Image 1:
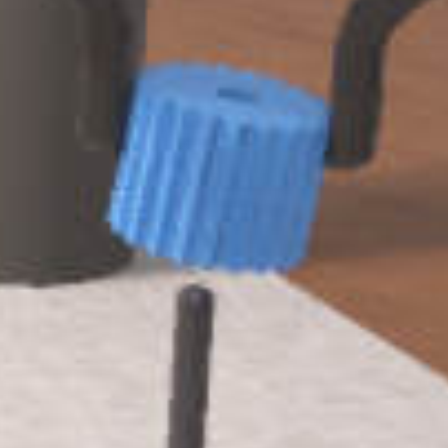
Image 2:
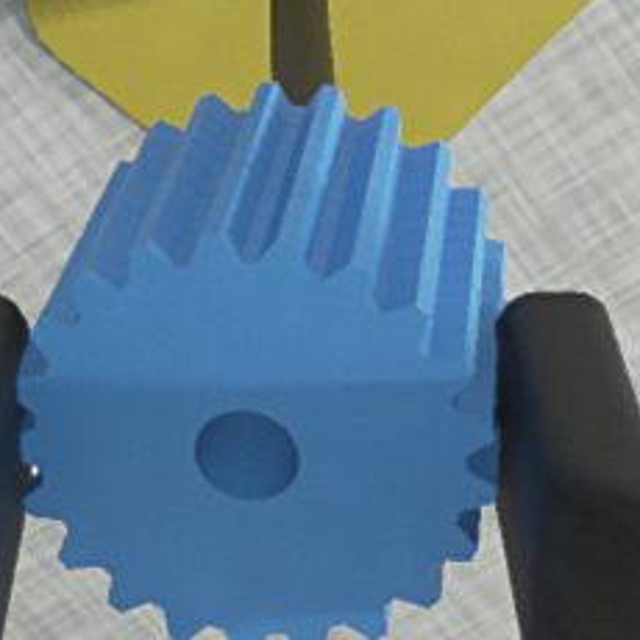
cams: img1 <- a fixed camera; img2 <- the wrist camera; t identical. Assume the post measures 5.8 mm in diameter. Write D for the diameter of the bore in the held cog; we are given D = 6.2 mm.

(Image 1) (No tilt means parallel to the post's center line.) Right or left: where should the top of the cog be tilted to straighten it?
left
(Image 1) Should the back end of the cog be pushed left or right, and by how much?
Left, 9°
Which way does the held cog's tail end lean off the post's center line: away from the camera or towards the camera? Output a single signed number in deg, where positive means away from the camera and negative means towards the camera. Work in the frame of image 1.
-1
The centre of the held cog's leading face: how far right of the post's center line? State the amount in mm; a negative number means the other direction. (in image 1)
0.9
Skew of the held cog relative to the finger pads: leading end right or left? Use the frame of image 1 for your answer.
left
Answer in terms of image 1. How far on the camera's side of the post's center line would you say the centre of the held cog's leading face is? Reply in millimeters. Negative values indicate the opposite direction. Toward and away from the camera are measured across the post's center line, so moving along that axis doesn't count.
3.8
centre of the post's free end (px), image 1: [196, 288]
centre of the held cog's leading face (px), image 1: [205, 237]
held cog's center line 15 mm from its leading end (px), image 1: [227, 138]
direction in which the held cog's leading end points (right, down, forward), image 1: [-0.17, 0.86, 0.47]
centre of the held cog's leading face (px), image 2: [296, 274]
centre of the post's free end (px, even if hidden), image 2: [312, 256]
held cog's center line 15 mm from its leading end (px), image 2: [263, 394]
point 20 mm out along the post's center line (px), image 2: [319, 409]
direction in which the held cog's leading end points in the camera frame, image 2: [0.15, -0.34, 0.93]
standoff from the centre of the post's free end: 9.1 mm
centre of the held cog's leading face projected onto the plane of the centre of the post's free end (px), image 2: [294, 211]
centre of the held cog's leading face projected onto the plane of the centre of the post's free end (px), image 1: [201, 297]
